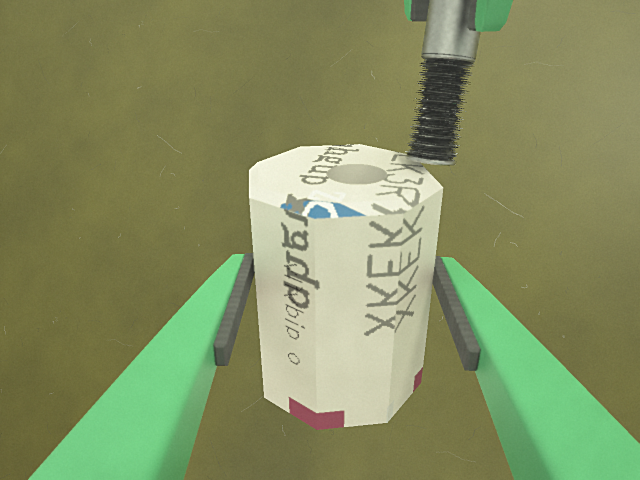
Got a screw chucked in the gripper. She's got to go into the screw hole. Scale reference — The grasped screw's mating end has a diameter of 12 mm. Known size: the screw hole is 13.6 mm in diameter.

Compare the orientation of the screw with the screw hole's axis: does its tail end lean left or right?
right
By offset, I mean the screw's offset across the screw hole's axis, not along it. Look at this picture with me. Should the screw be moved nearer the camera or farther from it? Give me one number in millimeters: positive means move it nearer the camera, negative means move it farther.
+6.7 mm
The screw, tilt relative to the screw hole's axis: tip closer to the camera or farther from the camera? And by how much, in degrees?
12 degrees closer
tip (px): [430, 161]
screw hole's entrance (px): [356, 173]
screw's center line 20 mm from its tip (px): [445, 70]
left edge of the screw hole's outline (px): [326, 172]
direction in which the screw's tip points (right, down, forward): [-0.11, 0.95, 0.28]
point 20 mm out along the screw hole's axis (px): [359, 81]
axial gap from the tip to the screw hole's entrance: 1.3 mm
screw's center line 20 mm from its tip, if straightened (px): [439, 70]
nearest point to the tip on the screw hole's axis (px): [356, 168]
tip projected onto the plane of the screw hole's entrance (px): [429, 167]
